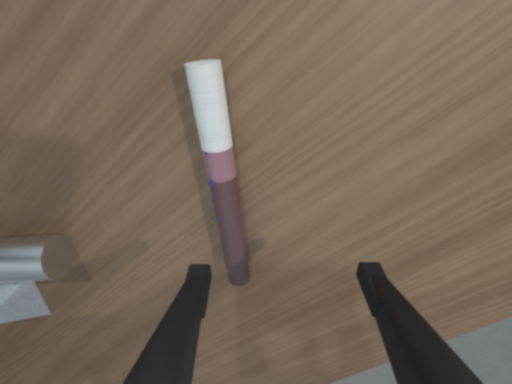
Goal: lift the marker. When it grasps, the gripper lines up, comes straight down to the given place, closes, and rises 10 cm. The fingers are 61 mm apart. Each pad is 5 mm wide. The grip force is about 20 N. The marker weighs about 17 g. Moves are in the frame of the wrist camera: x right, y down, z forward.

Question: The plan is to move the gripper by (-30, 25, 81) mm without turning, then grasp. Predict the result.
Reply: It's held firmly, and lifts cleanly.
